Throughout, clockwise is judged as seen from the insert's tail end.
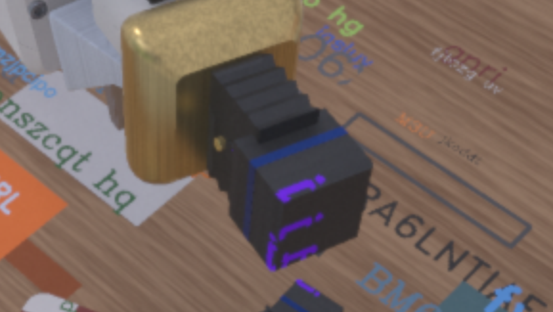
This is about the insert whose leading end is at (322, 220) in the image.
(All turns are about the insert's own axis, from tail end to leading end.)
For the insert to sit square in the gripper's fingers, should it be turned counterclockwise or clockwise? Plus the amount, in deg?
7° clockwise

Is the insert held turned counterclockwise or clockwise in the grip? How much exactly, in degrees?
7° counterclockwise

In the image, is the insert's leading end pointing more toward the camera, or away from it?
Toward
